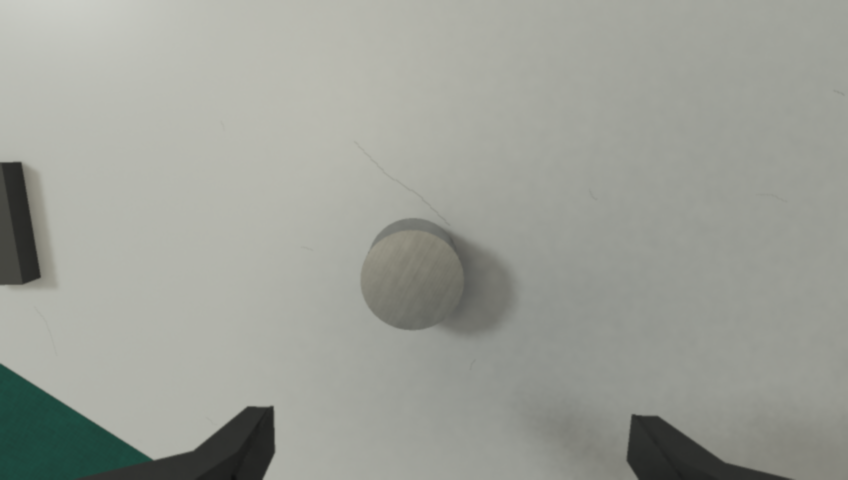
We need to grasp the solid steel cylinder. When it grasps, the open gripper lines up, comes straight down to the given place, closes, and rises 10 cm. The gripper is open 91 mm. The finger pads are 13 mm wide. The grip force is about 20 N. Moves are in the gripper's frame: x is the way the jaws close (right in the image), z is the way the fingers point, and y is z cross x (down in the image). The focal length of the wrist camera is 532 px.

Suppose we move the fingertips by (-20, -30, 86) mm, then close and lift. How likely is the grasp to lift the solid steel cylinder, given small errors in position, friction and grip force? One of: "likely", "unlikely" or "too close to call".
too close to call

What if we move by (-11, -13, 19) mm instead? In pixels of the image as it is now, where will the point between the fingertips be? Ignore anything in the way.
(411, 354)
